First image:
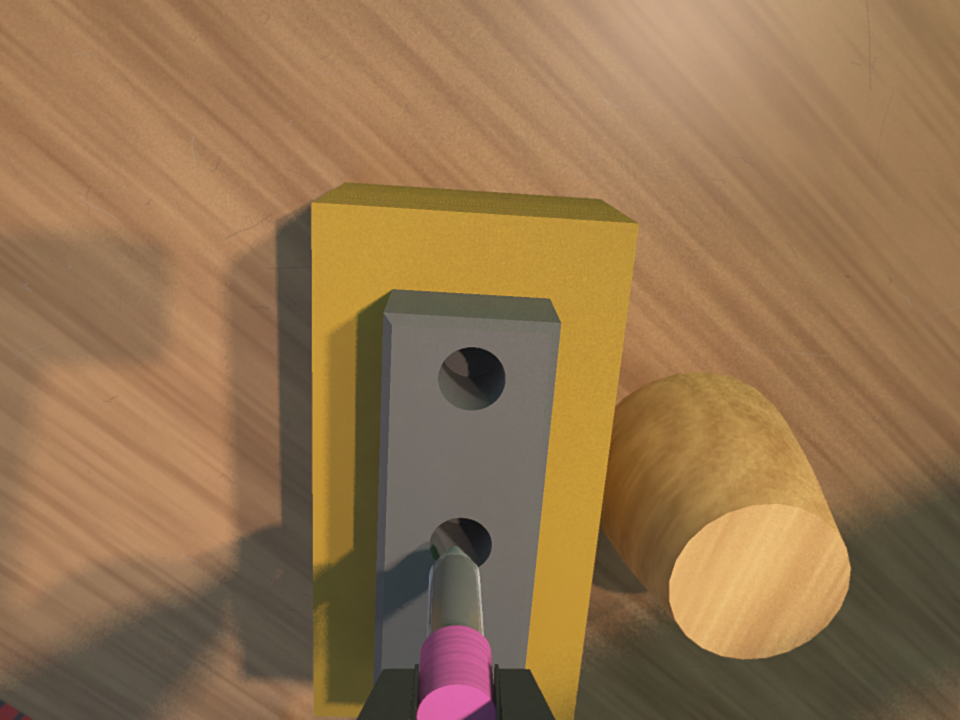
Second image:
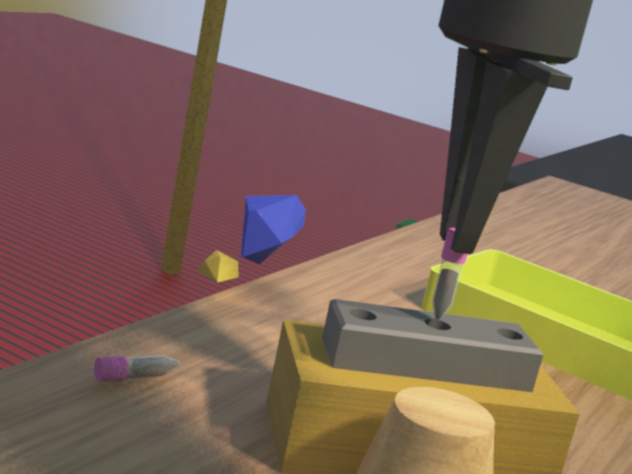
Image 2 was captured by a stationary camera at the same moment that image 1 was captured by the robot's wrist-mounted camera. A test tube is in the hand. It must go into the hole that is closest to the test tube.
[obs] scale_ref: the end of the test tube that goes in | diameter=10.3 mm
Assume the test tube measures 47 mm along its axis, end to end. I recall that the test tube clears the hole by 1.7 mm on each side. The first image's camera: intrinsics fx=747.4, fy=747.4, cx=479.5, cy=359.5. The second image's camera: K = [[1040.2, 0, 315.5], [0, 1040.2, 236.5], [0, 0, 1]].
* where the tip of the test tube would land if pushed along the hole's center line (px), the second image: (436, 323)
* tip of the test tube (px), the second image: (437, 319)
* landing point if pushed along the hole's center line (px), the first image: (454, 545)
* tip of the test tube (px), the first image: (454, 550)
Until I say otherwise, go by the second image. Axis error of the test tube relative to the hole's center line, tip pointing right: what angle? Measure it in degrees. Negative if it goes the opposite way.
0
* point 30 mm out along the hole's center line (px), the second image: (451, 268)
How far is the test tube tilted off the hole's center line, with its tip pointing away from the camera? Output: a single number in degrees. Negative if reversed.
1
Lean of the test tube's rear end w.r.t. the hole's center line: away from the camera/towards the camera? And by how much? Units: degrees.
1 deg towards
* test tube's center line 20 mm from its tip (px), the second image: (447, 283)
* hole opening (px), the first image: (460, 545)
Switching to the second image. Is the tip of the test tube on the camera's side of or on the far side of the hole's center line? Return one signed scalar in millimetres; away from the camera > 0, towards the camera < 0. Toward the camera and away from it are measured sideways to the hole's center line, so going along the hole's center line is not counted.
1.3
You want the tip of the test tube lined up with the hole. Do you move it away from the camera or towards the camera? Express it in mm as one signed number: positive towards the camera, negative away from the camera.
1.3
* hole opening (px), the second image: (437, 324)
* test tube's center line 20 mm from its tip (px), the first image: (454, 609)
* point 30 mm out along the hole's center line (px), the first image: (460, 636)
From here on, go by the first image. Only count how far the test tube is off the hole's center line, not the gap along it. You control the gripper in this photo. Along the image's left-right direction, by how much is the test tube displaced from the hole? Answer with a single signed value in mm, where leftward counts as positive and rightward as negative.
+1.5 mm
